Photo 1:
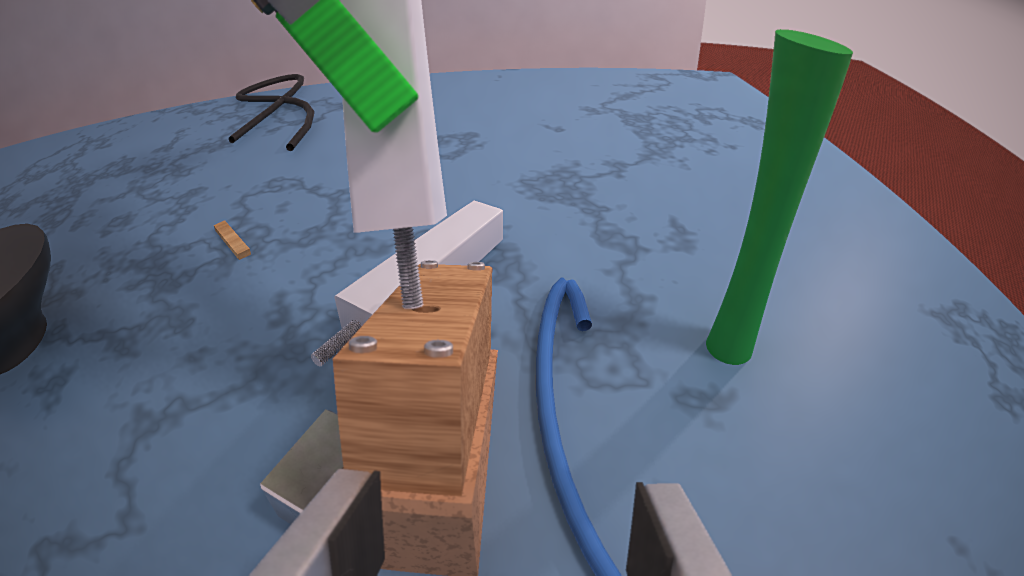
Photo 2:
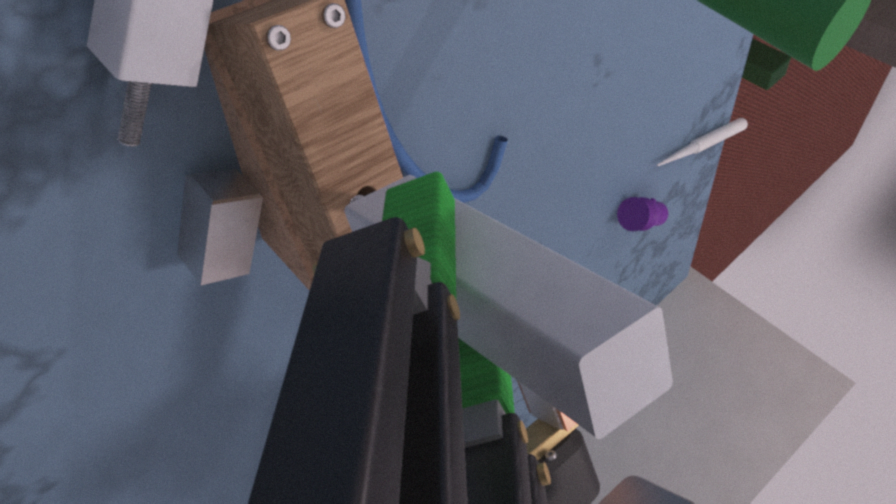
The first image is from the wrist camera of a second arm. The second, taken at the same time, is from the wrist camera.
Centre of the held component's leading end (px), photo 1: (413, 306)
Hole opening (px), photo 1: (426, 308)
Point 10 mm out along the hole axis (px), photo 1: (425, 273)
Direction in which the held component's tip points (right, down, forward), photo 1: [0.09, 0.97, 0.23]
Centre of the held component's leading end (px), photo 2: (358, 204)
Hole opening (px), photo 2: (367, 198)
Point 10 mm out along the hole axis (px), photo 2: (384, 204)
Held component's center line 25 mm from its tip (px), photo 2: (393, 226)
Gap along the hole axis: 0.5 mm
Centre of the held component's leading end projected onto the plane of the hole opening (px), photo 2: (357, 203)
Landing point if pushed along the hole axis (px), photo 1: (413, 308)
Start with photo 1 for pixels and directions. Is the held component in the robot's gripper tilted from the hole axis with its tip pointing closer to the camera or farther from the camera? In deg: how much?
2 degrees closer
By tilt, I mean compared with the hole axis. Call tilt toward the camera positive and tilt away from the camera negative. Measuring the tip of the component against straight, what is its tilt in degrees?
+2°
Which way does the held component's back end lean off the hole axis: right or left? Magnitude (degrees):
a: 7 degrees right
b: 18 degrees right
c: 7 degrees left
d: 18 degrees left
c
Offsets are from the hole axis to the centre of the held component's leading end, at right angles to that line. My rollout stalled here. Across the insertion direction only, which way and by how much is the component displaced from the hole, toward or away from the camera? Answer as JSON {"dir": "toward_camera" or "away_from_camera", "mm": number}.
{"dir": "away_from_camera", "mm": 0.6}
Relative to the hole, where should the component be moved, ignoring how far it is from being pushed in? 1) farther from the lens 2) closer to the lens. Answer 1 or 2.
2
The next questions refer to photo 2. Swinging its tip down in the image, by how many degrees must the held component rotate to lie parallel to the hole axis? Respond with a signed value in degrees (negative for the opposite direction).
4
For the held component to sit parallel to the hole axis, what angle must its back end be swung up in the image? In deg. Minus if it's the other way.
4
